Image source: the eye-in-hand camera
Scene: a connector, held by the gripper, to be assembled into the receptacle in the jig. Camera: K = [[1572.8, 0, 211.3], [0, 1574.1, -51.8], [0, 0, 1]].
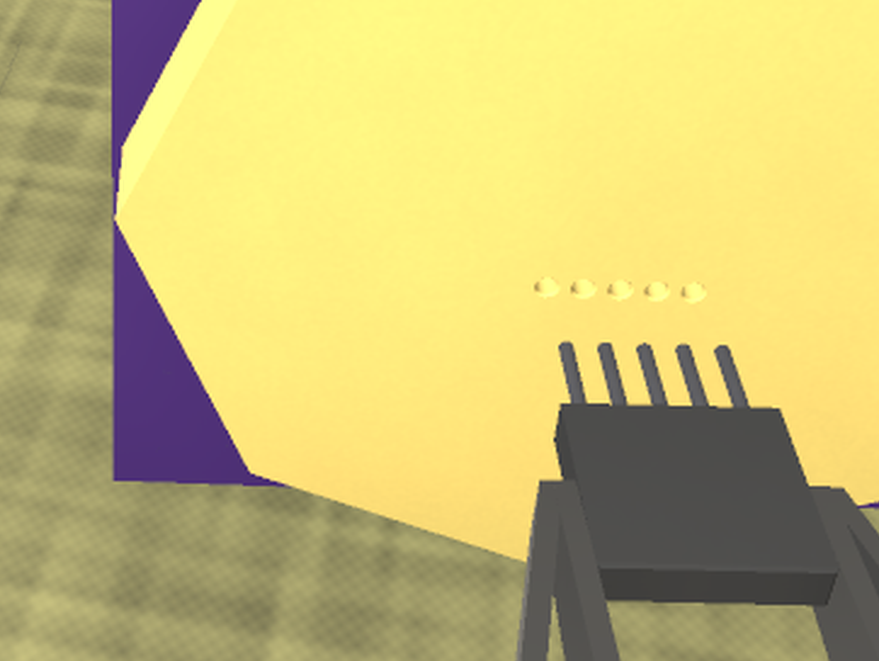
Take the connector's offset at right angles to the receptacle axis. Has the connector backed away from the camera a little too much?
No

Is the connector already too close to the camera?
Yes
